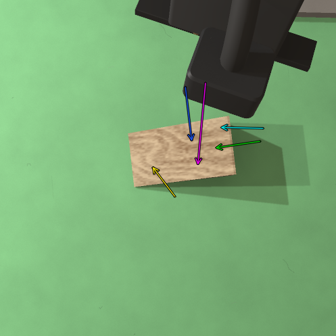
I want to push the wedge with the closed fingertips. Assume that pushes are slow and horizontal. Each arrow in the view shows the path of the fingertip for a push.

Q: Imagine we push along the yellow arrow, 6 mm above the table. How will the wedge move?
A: It slides, and turns clockwise by about 25° (seen from above).
